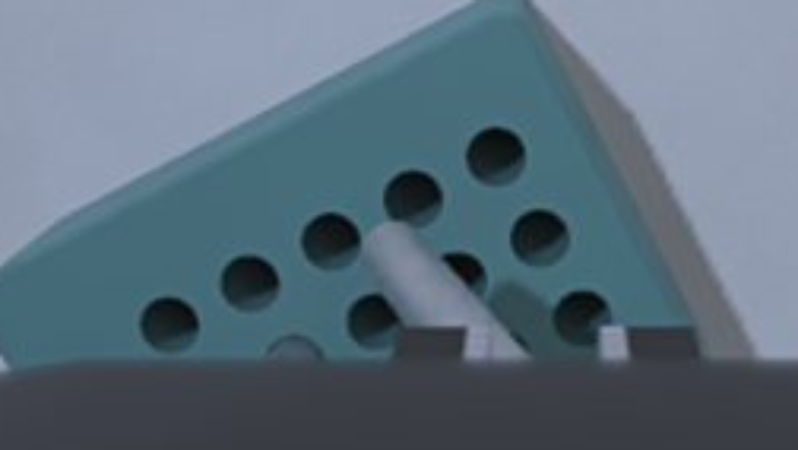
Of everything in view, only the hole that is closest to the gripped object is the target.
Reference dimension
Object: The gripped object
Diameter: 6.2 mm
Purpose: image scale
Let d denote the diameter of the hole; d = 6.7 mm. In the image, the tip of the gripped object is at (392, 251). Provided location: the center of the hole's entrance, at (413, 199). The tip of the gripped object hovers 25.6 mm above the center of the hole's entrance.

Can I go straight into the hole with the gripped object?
Not yet. Tilt the gripped object's back end 15 degrees left, pivoting on its tip. Then guide it straight in.
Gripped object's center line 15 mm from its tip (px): (423, 290)
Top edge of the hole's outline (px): (412, 169)
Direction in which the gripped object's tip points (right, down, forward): [-0.26, -0.22, 0.94]
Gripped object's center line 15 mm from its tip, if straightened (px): (378, 288)
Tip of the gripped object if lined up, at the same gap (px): (394, 250)
